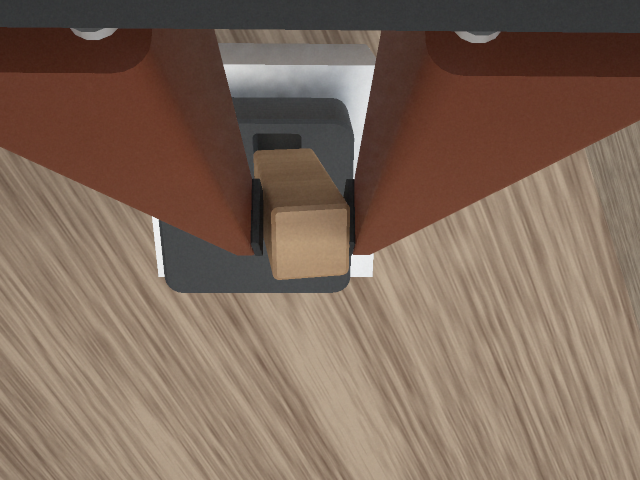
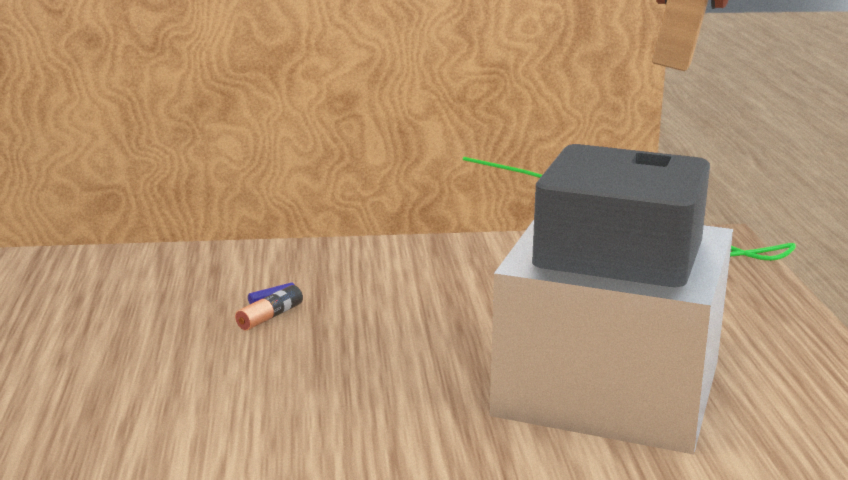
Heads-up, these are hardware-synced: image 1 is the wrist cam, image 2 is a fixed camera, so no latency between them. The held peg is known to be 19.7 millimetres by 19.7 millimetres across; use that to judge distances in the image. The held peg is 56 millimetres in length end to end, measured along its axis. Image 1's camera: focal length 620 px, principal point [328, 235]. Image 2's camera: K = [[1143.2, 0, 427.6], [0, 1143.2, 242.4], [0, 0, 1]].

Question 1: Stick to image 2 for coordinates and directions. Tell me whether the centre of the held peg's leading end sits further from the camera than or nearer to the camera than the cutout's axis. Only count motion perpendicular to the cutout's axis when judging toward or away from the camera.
further
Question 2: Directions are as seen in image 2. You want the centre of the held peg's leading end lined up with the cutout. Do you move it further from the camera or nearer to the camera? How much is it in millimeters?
nearer, 7.8 mm
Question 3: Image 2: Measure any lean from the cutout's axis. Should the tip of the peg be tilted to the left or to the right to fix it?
The tip should be tilted to the right.
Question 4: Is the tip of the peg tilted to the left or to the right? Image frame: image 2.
The tip is tilted to the left.
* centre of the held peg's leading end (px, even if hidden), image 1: [284, 177]
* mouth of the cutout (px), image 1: [277, 157]
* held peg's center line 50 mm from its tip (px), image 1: [308, 234]
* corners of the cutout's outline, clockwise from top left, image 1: [252, 133], [301, 133], [301, 180], [254, 180]
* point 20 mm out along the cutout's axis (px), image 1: [274, 172]
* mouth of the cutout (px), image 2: [651, 159]
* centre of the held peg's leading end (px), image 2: [670, 64]
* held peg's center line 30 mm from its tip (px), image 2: [685, 10]
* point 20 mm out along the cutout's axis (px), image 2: [654, 125]
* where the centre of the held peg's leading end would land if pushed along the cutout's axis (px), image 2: [662, 156]
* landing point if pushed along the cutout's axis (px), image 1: [289, 137]
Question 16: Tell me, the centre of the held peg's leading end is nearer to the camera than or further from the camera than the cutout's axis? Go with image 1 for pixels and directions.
nearer
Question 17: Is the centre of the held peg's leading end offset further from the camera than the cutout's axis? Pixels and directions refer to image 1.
no
